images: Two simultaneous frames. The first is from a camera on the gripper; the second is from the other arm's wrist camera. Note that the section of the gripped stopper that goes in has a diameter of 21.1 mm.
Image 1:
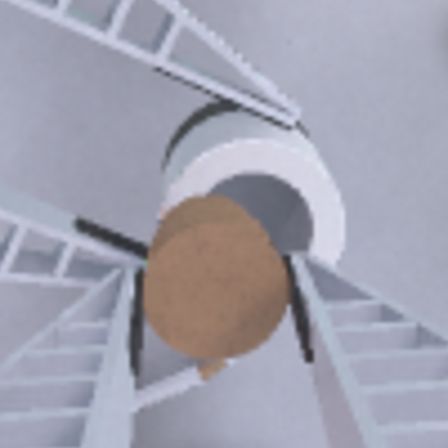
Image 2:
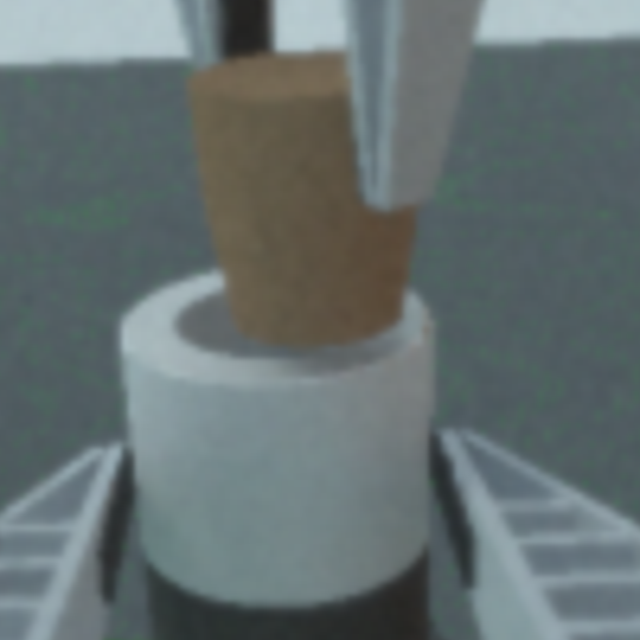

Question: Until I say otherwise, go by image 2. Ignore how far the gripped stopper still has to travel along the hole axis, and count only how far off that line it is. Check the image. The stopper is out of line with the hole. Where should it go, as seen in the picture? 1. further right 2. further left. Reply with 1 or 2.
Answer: 2
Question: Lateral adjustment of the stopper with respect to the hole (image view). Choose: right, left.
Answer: Left
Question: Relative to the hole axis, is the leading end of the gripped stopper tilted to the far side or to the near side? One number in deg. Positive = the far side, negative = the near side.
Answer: -1.7
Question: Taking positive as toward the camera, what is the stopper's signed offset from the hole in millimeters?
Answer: +6.9 mm
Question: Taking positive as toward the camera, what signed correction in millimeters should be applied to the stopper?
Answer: -6.9 mm
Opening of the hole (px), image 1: x=252, y=231
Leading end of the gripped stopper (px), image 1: x=206, y=241
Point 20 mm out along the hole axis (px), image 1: x=260, y=271
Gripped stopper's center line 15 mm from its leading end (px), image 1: x=211, y=271
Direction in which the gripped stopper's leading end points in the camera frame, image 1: [-0.02, -0.31, 0.95]
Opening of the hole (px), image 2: x=274, y=317
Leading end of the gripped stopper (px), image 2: x=318, y=315
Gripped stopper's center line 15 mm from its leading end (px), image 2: x=310, y=171
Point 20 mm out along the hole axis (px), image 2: x=266, y=134
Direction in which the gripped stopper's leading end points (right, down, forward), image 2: [0.08, 0.91, 0.41]
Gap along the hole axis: 2.8 mm
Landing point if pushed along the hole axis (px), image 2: x=319, y=341
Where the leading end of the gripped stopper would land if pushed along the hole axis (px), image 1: x=206, y=236
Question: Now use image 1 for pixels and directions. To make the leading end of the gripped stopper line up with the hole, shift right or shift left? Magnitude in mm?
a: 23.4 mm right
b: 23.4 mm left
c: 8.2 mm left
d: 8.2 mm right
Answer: d
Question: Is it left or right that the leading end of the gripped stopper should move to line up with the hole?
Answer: Right
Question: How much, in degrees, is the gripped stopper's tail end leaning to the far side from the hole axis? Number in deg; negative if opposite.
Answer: 0.0
